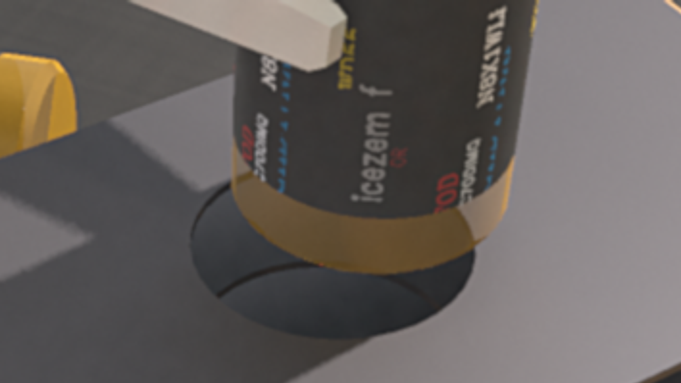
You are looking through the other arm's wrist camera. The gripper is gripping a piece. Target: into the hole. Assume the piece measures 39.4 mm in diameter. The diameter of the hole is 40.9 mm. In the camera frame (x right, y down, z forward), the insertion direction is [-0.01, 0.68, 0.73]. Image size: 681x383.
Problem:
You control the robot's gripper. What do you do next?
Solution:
Shift the piece 4.6 mm to the left and 5.2 mm nearer to the camera. Then guide it straight in.
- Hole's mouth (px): (332, 243)
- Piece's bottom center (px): (368, 192)
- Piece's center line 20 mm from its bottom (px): (379, 75)
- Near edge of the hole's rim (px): (324, 339)
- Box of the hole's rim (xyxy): [190, 156, 475, 339]
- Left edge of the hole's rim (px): (190, 234)
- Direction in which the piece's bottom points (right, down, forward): [-0.01, 0.67, 0.74]

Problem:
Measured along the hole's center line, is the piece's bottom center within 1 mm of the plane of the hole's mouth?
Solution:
No
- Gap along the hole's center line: 5.6 mm
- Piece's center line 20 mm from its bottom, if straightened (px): (378, 74)
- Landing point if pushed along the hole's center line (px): (366, 222)
